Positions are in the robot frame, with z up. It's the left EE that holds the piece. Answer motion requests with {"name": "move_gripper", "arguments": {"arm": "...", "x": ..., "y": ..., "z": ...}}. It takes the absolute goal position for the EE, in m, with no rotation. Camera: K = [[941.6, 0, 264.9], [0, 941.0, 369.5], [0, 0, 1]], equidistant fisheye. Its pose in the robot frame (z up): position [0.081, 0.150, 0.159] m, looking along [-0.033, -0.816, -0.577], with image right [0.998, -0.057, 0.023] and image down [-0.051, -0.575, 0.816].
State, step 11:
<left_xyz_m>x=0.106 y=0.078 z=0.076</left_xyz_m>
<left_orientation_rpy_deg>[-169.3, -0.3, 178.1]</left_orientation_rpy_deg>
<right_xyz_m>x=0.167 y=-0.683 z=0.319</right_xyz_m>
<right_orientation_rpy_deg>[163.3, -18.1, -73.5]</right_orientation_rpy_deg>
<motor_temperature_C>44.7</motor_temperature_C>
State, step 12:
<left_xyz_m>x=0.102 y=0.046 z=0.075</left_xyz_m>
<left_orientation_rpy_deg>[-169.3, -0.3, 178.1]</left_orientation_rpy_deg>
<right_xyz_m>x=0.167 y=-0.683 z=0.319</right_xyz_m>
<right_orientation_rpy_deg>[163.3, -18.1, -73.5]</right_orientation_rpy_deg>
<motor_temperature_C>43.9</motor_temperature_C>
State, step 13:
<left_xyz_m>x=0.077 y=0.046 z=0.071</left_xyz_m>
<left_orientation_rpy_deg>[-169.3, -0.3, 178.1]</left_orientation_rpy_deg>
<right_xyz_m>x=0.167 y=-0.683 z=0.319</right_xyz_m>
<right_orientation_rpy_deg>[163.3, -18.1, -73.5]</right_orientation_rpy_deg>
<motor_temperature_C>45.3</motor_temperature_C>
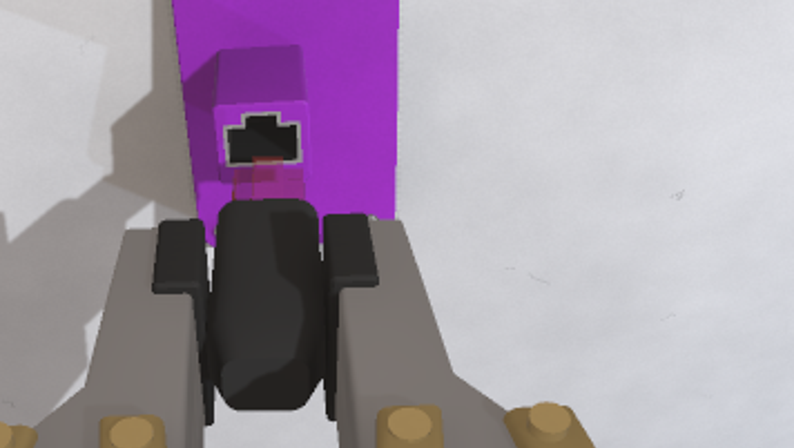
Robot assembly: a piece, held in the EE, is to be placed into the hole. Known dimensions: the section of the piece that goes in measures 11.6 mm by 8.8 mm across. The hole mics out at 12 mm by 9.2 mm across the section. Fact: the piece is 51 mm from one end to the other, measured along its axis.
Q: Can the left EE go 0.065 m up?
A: {"name": "move_gripper", "arguments": {"arm": "left", "x": 0.077, "y": 0.046, "z": 0.136}}
